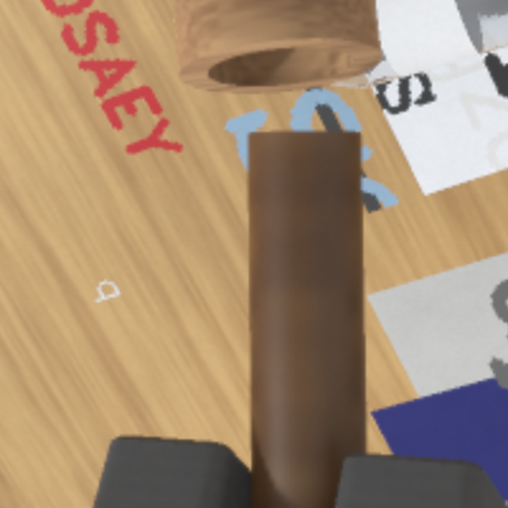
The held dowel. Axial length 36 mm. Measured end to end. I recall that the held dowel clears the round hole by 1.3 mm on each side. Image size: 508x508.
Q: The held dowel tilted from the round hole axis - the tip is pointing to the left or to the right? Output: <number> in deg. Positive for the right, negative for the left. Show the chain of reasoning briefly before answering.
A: Tip at (304, 132)
20 mm back along its center line: (308, 416)
If it were straight, that would be at (333, 418)
The difference has a component of 24.8 px to the left
At about 14.42 px/mm, that's 24.8 / 14.42 = 1.7 mm
Its rear end leans asin(1.7 / 20) = 5° that way, so its tip points to the right
=> 5
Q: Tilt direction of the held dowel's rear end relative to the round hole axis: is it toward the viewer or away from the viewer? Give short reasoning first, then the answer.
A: If it were straight, the held dowel would be seen about 78° from end-on
It's seen about 88° from end-on
Its rear end leans 88 - 78 = 10° away from the viewer, so its tip points toward the viewer
=> Away
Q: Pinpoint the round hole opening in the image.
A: (280, 67)
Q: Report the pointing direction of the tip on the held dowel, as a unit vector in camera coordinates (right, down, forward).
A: [-0.01, -0.99, 0.11]
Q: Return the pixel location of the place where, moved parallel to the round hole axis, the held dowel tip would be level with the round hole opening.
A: (297, 64)
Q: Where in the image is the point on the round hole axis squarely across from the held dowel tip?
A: (287, 136)
